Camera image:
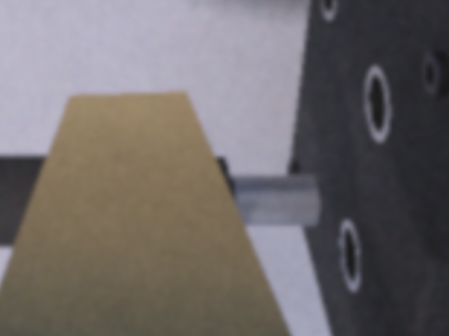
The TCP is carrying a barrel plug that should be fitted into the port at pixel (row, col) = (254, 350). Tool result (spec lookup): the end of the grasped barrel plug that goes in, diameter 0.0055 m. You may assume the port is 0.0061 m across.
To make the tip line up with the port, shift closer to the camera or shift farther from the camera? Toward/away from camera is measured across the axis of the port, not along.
farther

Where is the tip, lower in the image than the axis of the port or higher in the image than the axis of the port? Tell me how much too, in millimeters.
higher, 6 mm

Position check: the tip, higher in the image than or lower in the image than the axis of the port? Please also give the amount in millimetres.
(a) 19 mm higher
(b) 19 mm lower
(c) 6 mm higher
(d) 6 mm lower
c
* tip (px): (319, 200)
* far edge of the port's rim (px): (343, 254)
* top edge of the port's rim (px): (348, 227)
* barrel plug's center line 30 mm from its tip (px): (53, 200)
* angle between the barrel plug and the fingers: 88°
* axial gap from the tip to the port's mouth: 5 mm
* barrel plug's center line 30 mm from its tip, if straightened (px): (53, 206)
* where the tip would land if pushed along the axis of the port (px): (360, 199)
